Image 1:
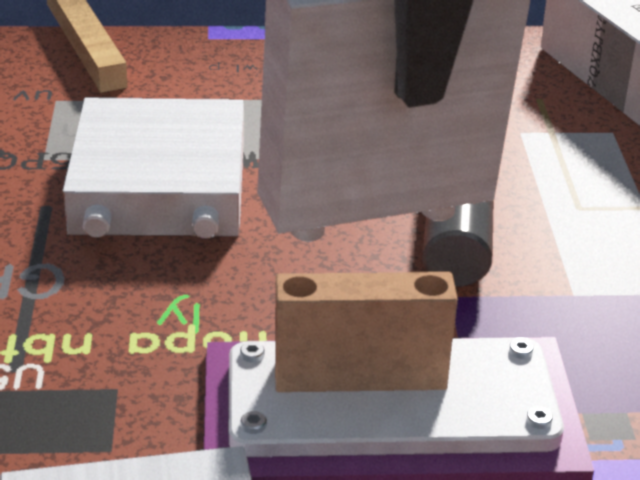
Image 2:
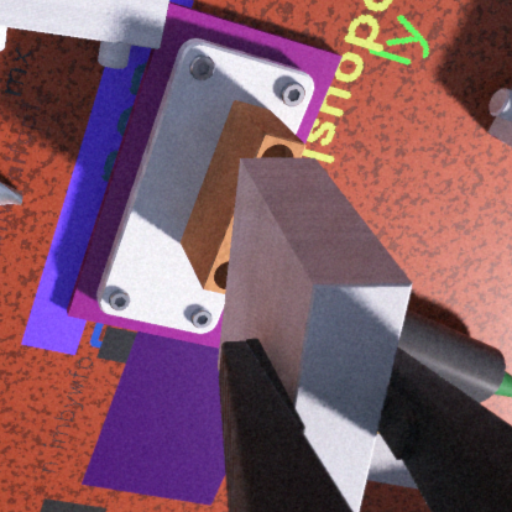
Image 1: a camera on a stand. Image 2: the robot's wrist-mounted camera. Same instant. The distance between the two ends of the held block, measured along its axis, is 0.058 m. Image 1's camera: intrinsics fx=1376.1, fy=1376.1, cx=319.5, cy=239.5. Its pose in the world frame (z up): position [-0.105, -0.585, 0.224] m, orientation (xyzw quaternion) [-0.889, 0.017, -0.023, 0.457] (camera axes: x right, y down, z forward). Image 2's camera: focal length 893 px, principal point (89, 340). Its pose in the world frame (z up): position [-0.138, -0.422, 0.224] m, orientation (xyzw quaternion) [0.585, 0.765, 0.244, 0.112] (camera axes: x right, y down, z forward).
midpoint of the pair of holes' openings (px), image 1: (365, 286)
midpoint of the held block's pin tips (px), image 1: (373, 222)
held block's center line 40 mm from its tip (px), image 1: (391, 59)
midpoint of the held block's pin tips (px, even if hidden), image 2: (255, 254)
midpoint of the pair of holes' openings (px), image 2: (252, 219)
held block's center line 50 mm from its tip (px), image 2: (321, 389)
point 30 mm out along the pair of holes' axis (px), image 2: (292, 276)
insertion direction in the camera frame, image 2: [-0.12, -0.50, 0.86]
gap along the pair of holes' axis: 21.3 mm
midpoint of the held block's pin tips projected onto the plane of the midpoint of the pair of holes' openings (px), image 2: (230, 215)
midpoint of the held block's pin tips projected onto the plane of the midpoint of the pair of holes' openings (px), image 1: (368, 301)

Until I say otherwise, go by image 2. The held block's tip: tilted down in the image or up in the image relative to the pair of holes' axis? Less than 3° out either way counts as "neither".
neither

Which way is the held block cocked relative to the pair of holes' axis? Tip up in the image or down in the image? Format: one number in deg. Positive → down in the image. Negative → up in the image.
-1

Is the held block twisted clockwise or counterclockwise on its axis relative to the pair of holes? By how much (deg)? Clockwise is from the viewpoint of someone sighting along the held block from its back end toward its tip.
counterclockwise, 16°

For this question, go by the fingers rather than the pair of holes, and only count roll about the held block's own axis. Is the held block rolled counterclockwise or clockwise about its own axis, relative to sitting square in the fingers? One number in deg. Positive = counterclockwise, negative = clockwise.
0

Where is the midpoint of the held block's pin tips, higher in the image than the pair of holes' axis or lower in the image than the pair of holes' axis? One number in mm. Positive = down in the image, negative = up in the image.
-1.4

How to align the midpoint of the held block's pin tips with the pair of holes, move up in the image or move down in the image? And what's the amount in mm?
down, 1.4 mm

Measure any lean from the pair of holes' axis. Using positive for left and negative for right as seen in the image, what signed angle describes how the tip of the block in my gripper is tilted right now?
-3°

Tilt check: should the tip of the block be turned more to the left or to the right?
left
